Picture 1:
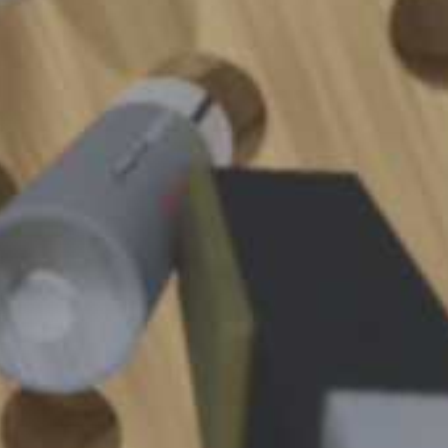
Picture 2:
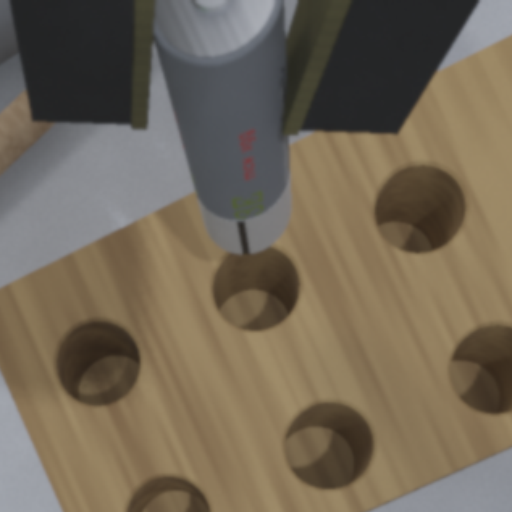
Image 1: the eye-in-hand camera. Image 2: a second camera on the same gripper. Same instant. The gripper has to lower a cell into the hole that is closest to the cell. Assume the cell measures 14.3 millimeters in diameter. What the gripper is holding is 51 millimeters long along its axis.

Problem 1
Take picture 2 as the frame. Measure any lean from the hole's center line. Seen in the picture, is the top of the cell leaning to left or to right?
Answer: left
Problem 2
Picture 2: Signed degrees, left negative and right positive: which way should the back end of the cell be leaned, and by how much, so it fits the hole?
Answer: +5°
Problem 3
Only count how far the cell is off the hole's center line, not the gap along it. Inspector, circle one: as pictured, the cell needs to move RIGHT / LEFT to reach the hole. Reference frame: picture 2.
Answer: Right
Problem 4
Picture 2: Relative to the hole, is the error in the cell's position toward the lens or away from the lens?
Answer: Away from the lens
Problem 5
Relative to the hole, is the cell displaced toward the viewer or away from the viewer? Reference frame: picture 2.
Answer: Away from the viewer
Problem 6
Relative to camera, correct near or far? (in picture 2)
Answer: Near
